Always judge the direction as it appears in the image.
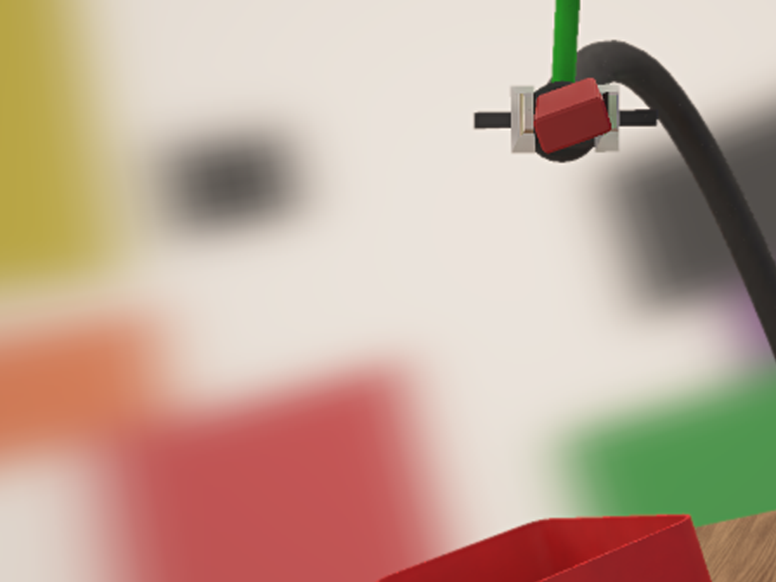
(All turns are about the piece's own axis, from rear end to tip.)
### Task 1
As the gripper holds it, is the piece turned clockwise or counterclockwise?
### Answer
Counterclockwise
